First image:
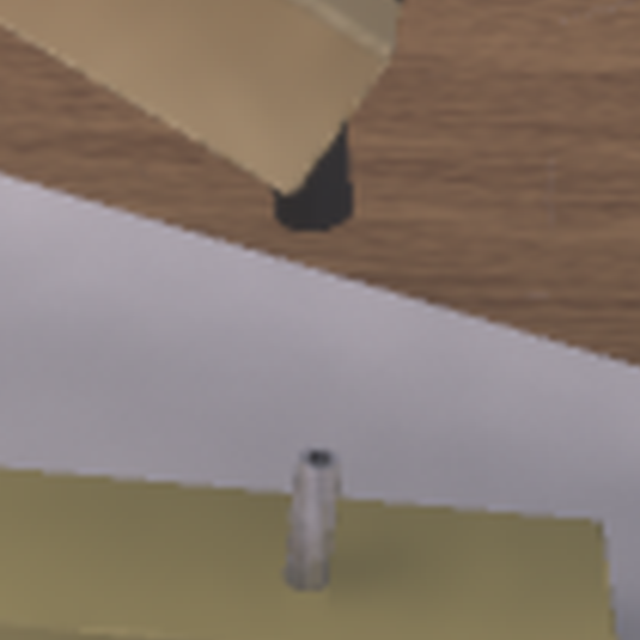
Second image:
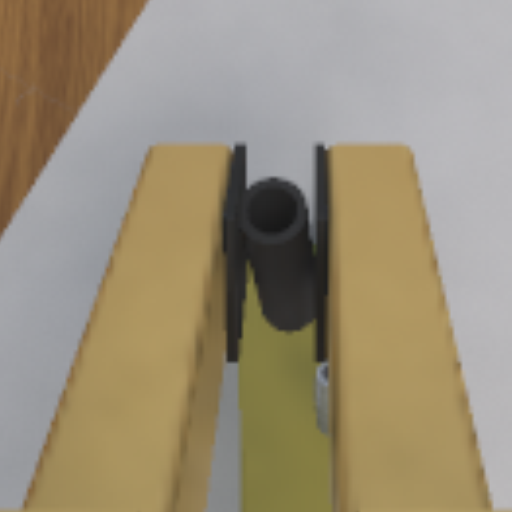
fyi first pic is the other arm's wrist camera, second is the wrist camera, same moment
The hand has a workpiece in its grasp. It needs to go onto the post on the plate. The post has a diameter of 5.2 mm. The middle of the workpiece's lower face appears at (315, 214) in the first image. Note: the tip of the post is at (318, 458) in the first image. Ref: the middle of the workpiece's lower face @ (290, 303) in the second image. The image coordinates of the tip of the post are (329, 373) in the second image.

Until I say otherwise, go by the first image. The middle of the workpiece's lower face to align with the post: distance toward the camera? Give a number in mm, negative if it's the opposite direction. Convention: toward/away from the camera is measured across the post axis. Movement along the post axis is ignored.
5
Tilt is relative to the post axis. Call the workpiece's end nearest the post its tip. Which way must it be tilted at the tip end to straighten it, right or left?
left
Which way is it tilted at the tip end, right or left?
right
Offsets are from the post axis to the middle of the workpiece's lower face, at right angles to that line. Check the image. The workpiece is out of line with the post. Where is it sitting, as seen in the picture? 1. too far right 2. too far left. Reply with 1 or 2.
2
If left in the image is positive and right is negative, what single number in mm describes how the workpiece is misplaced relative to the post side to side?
+3 mm
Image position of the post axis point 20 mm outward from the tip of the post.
(335, 296)
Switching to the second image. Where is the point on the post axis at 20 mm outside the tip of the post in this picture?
(326, 305)
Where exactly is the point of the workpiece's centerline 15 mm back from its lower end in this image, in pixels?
(282, 260)
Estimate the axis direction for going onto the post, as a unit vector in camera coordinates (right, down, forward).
[0.04, 0.72, 0.69]
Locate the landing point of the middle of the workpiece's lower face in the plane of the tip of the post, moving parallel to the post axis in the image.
(298, 393)
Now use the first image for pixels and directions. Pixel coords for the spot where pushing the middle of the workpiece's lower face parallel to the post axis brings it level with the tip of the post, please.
(295, 428)
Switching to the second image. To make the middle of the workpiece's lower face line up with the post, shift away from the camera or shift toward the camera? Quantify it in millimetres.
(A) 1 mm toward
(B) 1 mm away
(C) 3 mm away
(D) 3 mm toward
C
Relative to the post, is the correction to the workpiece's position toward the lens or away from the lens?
Away from the lens
